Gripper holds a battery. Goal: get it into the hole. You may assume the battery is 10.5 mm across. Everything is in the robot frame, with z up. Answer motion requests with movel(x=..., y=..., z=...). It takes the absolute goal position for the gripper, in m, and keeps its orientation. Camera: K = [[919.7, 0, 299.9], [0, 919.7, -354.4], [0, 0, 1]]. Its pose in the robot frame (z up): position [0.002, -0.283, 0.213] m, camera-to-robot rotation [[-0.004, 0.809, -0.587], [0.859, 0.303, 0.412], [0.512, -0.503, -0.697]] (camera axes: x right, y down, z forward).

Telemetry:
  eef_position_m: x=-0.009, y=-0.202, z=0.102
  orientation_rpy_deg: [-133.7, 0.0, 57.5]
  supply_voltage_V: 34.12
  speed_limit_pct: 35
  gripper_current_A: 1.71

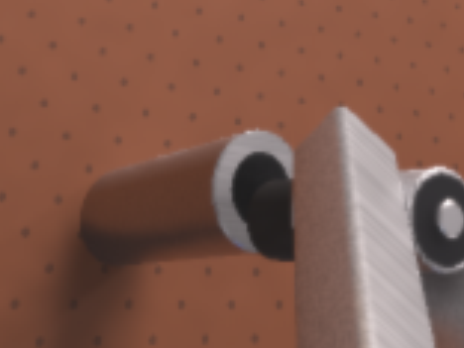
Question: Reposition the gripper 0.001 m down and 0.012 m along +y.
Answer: movel(x=-0.009, y=-0.190, z=0.101)

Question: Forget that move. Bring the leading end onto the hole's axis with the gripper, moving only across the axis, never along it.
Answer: movel(x=-0.014, y=-0.201, z=0.102)
